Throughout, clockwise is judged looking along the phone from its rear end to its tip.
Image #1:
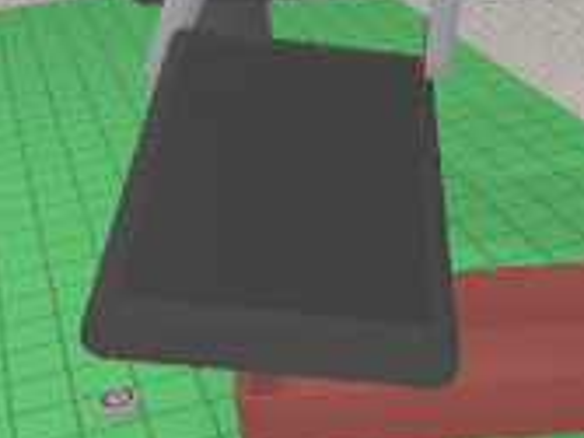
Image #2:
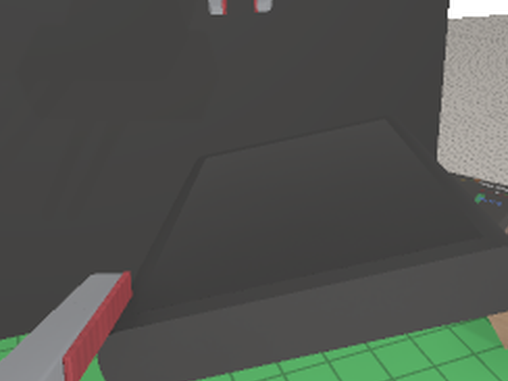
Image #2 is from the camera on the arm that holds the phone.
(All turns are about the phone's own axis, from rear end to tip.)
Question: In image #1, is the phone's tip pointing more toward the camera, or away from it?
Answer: toward

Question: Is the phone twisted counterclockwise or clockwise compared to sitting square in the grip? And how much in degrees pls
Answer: 12° counterclockwise

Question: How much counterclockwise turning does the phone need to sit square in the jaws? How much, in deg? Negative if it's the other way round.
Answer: -12
